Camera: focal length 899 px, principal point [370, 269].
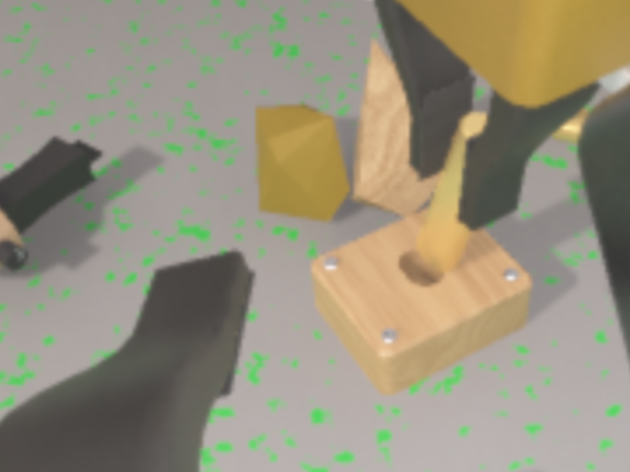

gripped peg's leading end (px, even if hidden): [436, 253]
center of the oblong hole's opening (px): [421, 267]
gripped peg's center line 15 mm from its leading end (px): [448, 223]
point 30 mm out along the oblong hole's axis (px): [420, 191]
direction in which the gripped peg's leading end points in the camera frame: [-0.17, 0.54, 0.83]
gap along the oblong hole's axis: 2.5 mm
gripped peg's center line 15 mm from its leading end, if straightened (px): [437, 216]
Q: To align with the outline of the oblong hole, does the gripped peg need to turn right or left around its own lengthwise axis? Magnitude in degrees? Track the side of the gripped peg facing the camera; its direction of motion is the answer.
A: 1.5° left
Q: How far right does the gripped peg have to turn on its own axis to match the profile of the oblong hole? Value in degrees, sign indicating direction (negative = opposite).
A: -1.5
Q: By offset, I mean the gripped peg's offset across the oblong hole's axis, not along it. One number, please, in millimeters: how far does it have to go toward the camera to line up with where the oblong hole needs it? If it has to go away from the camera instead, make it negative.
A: +3.4 mm
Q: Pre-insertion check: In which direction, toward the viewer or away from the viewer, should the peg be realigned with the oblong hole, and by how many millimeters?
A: Toward the viewer, 3.4 mm
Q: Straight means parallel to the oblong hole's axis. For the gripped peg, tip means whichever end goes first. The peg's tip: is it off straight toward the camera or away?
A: Away, by 9.3°.
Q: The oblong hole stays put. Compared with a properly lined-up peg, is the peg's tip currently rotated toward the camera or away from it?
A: The tip is rotated 9.3° away from the camera.
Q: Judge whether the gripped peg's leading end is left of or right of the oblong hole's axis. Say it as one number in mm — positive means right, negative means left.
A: 4.5
